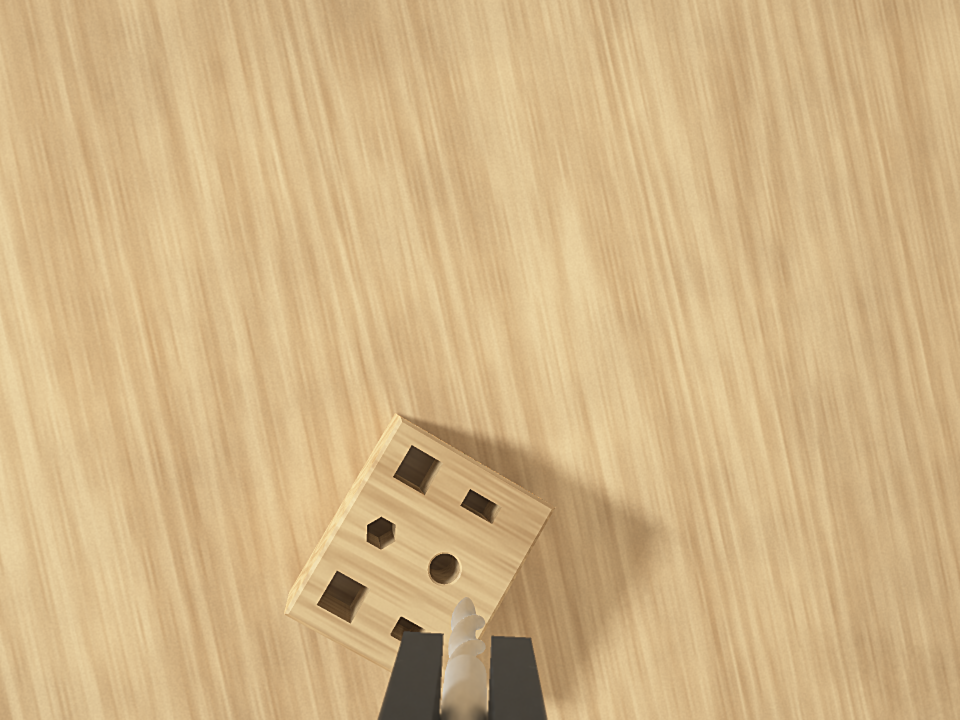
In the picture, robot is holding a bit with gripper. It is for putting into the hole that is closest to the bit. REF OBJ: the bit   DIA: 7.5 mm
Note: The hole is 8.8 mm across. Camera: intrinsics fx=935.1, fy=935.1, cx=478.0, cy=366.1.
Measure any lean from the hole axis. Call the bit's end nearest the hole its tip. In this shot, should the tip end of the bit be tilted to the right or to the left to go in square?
It should be tilted to the left.
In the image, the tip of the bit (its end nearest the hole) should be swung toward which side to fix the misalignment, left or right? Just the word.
left
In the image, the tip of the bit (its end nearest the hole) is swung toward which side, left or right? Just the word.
right
